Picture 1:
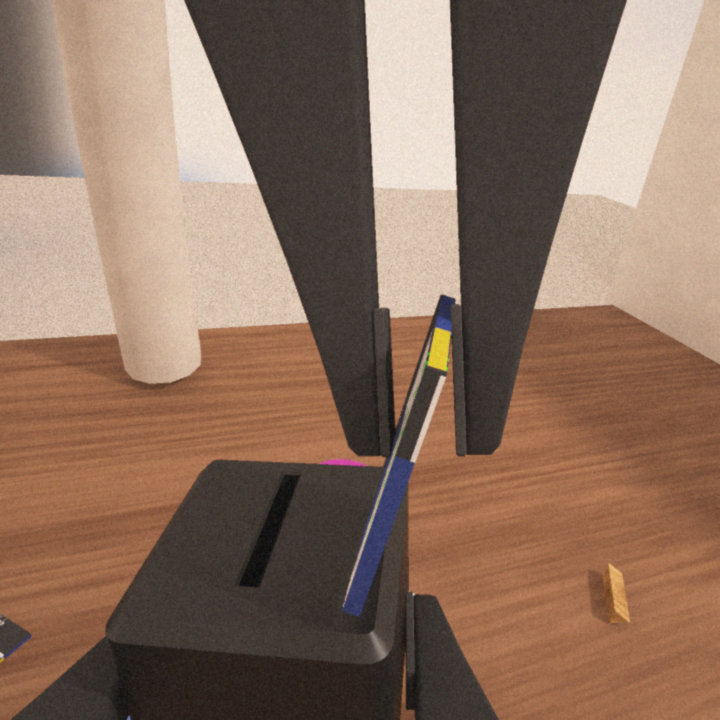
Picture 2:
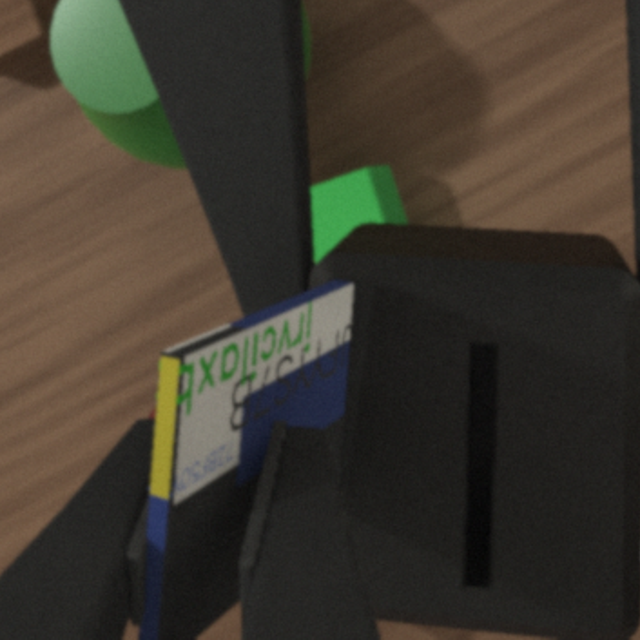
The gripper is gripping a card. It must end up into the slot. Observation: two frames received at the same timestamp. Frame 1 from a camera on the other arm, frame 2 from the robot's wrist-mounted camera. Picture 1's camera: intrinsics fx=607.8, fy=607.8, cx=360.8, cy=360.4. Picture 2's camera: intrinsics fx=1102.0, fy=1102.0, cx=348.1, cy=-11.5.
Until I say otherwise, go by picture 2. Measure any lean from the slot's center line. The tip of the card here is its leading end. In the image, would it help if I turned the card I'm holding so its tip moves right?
No
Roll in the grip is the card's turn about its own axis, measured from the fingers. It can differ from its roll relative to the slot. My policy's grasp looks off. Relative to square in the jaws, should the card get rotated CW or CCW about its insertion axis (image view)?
CCW
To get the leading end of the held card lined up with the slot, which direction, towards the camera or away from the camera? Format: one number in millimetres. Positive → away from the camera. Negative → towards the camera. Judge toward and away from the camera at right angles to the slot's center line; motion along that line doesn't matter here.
+2.6
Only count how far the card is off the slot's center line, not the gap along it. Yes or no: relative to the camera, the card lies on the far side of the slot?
No
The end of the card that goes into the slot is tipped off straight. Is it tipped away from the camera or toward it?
toward
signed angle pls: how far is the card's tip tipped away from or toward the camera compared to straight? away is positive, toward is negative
-6°
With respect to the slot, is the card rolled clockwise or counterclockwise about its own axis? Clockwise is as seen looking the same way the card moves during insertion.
Clockwise
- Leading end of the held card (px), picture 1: [367, 545]
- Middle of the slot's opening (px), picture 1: [272, 521]
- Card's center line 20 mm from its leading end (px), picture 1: [411, 418]
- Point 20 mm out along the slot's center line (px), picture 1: [258, 400]
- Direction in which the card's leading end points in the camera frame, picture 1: [-0.25, 0.88, 0.41]
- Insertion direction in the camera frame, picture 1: [0.03, 0.91, 0.42]
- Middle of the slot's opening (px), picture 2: [480, 466]
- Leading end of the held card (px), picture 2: [336, 397]
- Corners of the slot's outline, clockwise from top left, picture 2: [470, 345], [495, 346], [489, 590], [464, 588]
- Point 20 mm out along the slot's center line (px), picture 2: [473, 547]
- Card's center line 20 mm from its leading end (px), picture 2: [237, 460]
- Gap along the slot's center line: 2.5 mm
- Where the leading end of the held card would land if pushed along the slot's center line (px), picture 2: [340, 390]
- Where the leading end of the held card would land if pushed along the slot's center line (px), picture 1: [368, 560]
